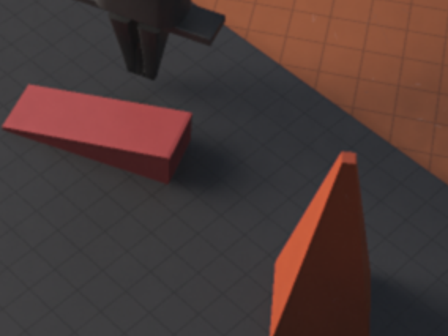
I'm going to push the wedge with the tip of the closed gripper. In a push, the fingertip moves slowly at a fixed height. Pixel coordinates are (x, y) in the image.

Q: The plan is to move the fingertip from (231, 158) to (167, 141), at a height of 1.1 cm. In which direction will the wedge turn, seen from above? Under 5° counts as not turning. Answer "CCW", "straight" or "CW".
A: straight
